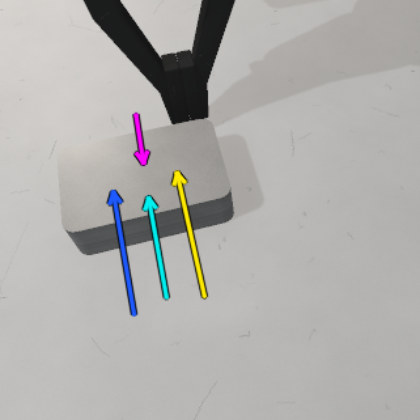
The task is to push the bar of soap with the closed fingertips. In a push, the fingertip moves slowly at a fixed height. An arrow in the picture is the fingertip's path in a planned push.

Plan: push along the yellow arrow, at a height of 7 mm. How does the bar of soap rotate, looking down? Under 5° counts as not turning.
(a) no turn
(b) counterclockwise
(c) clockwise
b
